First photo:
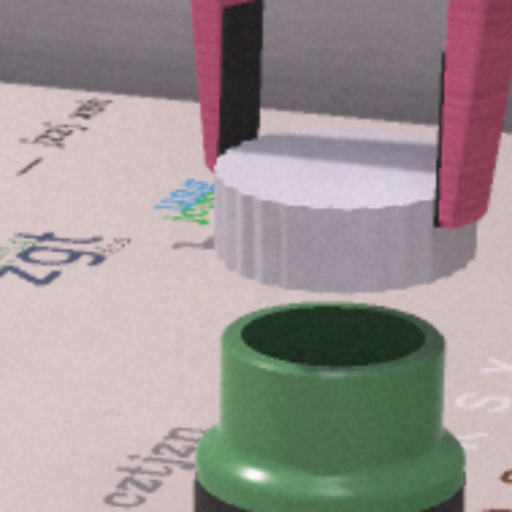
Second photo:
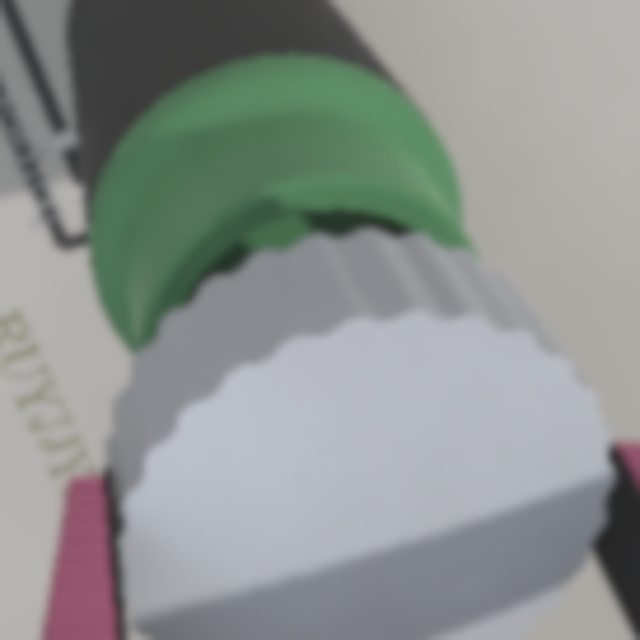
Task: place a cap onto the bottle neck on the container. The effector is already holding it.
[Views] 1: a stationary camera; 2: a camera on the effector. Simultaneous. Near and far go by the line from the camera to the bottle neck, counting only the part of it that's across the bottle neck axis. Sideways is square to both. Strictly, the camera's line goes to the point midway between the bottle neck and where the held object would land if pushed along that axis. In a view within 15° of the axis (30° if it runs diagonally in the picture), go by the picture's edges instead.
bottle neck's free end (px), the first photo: x=333, y=335
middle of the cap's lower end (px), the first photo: x=345, y=248
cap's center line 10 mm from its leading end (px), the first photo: x=345, y=189
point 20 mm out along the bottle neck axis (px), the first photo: x=335, y=217
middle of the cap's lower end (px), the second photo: x=337, y=441
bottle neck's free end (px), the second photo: x=319, y=342
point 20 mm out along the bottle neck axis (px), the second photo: x=367, y=468
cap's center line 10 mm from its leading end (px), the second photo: x=363, y=510
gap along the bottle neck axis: 14.7 mm
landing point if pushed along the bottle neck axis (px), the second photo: x=305, y=352
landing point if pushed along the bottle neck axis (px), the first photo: x=343, y=336

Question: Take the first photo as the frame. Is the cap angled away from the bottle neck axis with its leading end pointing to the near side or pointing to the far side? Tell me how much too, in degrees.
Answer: far side, 2°

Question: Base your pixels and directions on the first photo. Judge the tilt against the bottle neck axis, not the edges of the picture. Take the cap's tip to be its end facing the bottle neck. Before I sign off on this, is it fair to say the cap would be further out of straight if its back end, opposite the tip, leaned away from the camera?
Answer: No

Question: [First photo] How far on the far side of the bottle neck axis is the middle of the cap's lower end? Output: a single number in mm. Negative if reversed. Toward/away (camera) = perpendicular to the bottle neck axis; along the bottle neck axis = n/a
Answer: 0.0

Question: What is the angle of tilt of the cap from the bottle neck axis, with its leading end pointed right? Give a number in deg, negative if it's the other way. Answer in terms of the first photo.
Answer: +1

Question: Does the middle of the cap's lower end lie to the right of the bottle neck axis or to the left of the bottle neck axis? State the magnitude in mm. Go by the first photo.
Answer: right, 1.7 mm

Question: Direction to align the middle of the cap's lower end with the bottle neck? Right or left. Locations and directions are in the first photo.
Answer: left
